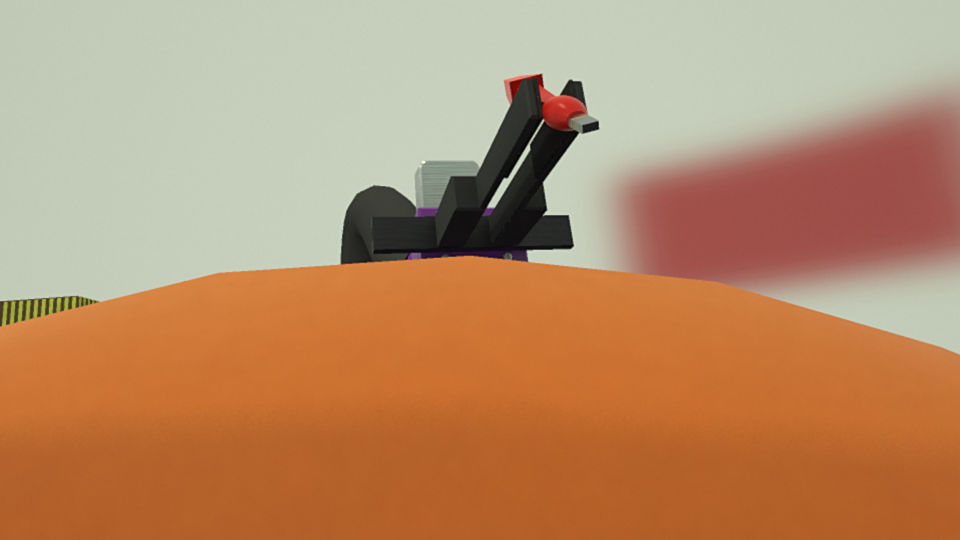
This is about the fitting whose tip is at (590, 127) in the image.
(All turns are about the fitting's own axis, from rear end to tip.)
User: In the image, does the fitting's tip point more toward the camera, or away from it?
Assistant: Toward
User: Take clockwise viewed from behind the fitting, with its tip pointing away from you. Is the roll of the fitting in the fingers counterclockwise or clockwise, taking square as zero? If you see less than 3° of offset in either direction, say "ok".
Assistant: Clockwise
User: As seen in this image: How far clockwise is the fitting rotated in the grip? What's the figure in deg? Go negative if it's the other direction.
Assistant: -16
